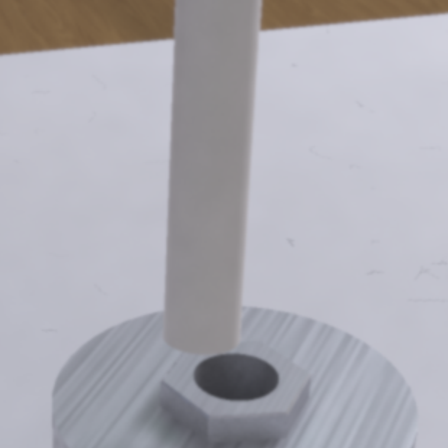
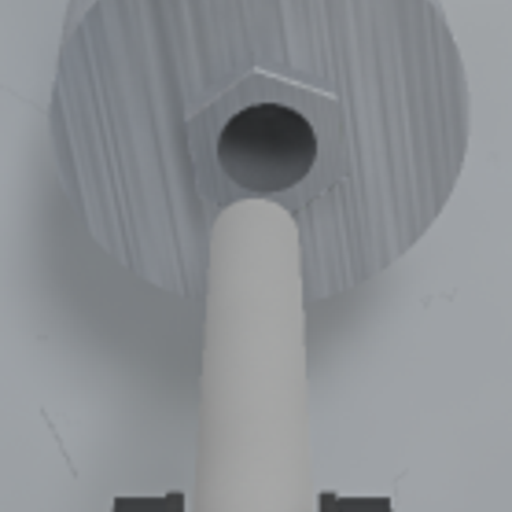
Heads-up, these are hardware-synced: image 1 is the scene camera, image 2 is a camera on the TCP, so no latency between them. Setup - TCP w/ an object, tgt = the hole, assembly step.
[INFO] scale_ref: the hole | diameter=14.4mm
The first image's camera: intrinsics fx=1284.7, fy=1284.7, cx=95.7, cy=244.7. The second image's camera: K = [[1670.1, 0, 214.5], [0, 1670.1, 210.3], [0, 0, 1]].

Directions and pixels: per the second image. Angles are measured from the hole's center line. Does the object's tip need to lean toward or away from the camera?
It needs to lean toward the camera.

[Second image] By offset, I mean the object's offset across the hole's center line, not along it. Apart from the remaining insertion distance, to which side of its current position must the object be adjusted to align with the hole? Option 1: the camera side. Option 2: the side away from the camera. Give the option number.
1

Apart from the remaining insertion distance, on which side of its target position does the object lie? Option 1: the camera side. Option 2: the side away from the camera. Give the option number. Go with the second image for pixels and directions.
2

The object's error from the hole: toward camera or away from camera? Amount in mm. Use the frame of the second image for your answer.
Away from camera, 8.3 mm.

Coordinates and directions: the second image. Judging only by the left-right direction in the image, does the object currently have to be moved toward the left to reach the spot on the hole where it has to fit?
No

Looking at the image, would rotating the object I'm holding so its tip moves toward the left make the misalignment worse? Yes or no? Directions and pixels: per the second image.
No
